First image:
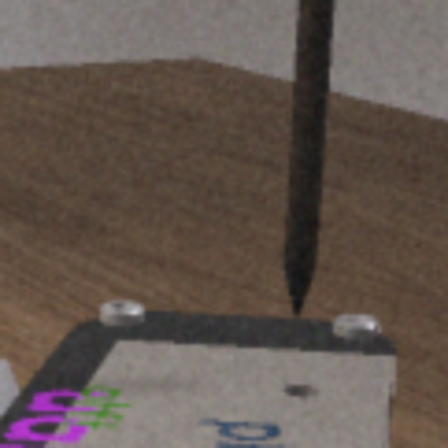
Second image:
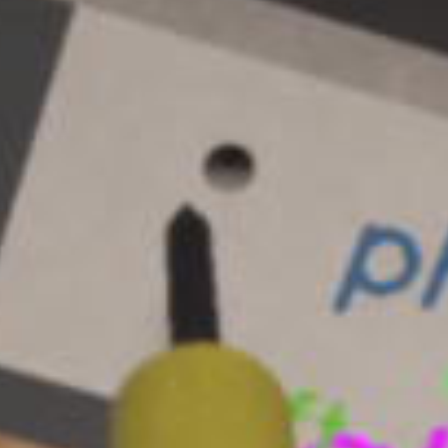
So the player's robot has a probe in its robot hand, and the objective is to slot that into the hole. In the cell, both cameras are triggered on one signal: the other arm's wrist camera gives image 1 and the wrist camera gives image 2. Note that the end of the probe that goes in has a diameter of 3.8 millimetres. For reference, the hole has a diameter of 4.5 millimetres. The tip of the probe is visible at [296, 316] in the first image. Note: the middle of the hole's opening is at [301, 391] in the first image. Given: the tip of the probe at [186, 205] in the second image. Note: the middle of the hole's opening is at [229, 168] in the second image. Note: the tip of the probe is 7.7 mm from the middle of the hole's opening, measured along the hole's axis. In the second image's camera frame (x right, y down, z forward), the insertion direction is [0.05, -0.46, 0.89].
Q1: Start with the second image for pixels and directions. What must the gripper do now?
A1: Tilt the probe's back end 3° to the left, pivoting on its tip. Move the probe 3.5 mm to the right. Then slide it straight in.
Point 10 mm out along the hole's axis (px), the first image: [306, 304]
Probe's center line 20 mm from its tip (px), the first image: [307, 136]
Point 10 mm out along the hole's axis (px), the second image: [228, 214]
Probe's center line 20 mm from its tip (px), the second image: [192, 309]
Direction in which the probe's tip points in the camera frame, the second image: [0.01, -0.46, 0.89]
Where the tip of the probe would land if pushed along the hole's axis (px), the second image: [188, 170]
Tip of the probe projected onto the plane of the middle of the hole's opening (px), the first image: [293, 382]
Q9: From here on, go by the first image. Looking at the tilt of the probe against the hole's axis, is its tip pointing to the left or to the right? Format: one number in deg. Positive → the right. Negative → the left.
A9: -1
